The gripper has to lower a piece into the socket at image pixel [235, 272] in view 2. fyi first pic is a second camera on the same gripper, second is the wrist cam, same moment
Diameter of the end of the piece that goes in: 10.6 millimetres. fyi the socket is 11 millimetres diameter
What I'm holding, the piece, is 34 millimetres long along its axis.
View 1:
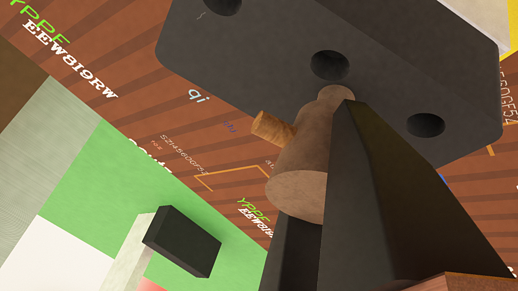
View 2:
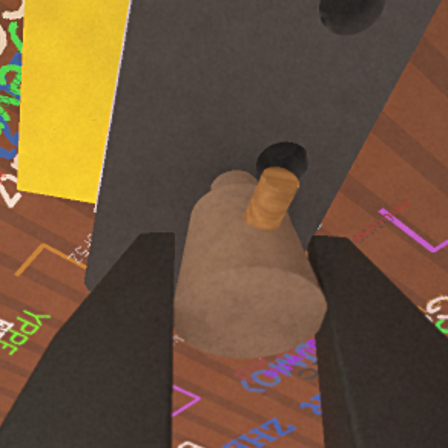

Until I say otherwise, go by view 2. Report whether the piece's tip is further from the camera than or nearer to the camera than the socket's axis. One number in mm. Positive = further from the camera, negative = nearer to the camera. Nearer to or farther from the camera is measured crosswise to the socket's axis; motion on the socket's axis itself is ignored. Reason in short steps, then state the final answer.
View 2: tip at (234, 188), socket at (235, 272)
View 1: tip at (336, 96), socket at (424, 125)
Let g be the gap along the axis, d the offset away from view 2's camera, and s the offset to the right in view 2
s ≈ 2.0 mm
In view 2 it looks -18.1 mm out along the axis: 0.72 g + 0.69 d - 0.01 s = -18.1
In view 1 it looks -24.3 mm across the axis (right is positive): 0.94 d + 0.34 s = -24.3
Solving: g = 0.4 mm, d = -26.6 mm
So: -26.6
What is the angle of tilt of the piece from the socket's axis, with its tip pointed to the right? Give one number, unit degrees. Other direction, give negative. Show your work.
Tip at (234, 188)
30 mm back along its center line: (246, 298)
If it were straight, that would be at (247, 291)
The difference has a component of 1.6 px to the left
At about 5.67 px/mm, that's 1.6 / 5.67 = 0.3 mm
Its tail end leans asin(0.3 / 30) = 1° that way, so its tip points to the right
So: 1
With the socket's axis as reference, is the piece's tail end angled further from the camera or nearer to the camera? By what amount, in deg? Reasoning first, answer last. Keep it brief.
Tip at (234, 188)
30 mm back along its center line: (246, 298)
If it were straight, that would be at (247, 291)
The difference has a component of 7.0 px further from the camera
At about 3.72 px/mm, that's 7.0 / 3.72 = 1.9 mm
Its tail end leans asin(1.9 / 30) = 4° that way, so its tip points nearer to the camera
So: Further, 4°
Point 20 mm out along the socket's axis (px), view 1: (419, 183)
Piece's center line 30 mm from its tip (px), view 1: (320, 185)
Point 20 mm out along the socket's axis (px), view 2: (241, 336)
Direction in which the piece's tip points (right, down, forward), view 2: [0.03, -0.73, 0.69]
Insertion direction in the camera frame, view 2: [0.03, -0.68, 0.73]
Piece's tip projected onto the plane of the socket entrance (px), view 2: (234, 187)
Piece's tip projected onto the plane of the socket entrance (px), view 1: (336, 95)
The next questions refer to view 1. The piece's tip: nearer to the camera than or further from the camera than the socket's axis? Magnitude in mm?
Nearer, 7.6 mm
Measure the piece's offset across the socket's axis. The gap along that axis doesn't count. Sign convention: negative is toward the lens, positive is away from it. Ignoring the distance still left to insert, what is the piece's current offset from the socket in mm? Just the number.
-7.6
